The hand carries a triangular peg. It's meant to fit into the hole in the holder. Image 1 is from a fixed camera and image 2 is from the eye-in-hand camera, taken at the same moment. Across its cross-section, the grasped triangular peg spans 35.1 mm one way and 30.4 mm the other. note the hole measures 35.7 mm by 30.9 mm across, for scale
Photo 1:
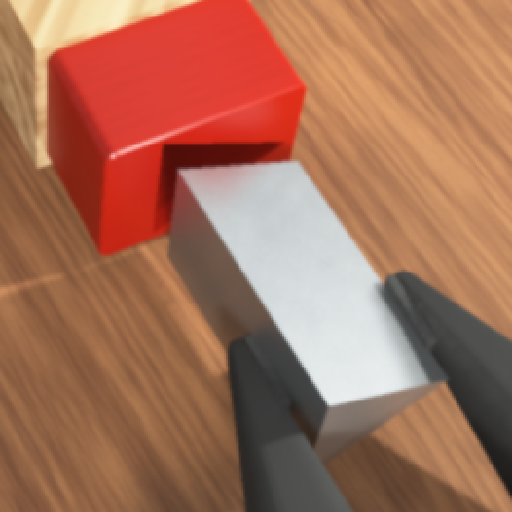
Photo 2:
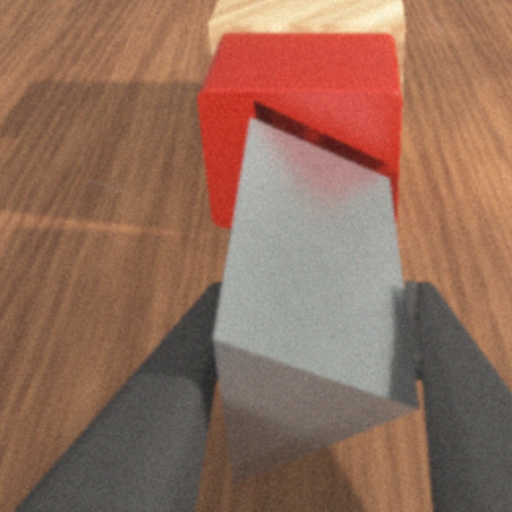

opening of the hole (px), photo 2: [302, 163]
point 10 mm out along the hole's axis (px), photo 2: [299, 191]
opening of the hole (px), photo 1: [201, 174]
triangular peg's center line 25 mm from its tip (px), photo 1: [276, 292]
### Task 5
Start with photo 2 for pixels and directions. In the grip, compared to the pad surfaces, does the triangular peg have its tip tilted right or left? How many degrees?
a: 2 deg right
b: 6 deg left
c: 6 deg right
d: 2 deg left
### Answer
d
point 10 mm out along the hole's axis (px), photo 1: [222, 211]
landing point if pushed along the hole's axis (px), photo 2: [302, 163]
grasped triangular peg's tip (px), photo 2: [300, 180]
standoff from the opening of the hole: 6.2 mm
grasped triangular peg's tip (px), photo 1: [214, 197]
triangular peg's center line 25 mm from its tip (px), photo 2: [296, 263]
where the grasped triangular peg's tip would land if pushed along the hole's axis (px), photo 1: [201, 174]
